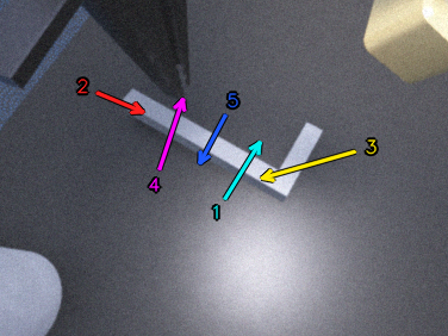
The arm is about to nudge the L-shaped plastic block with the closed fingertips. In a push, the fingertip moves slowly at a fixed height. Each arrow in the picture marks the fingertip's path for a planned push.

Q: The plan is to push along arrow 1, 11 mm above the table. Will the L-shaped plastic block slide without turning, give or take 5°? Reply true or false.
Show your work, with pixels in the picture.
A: The push goes from [225, 198] to [259, 143].
In the picture, it goes mostly up.
The center of mass is at [228, 147].
The push's line passes right of the center of mass.
Pushing up, right of the center of mass, turns it counterclockwise.
Answer: false
